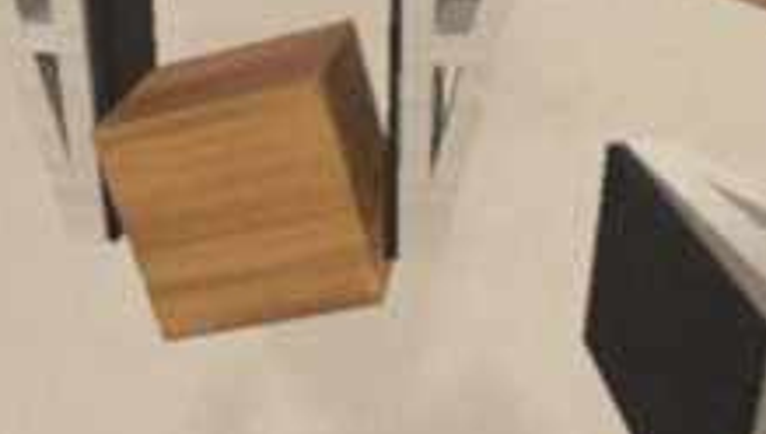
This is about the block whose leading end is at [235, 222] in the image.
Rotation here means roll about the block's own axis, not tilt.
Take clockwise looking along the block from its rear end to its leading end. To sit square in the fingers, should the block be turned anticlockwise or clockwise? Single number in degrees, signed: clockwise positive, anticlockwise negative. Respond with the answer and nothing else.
-15
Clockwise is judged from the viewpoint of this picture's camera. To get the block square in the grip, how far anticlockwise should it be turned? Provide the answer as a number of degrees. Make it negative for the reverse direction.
-15
